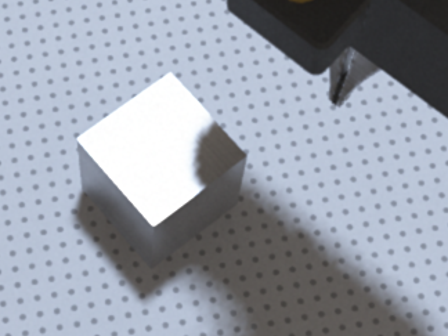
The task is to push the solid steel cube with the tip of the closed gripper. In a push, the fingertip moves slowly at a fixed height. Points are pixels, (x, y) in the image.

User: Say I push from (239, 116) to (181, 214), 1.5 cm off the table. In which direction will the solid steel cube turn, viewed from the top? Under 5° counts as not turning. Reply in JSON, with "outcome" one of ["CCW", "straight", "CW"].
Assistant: {"outcome": "CW"}
